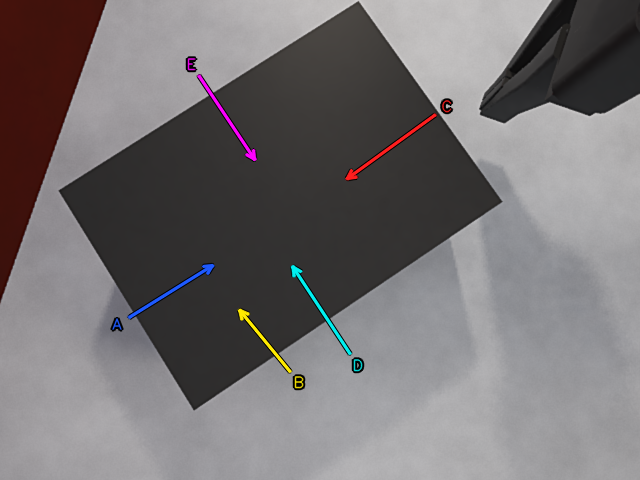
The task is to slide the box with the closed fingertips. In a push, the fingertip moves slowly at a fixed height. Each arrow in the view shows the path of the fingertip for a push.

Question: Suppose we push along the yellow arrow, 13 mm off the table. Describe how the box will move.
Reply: It slides, and turns clockwise by about 20° (seen from above).

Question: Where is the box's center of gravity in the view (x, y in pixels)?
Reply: (287, 210)
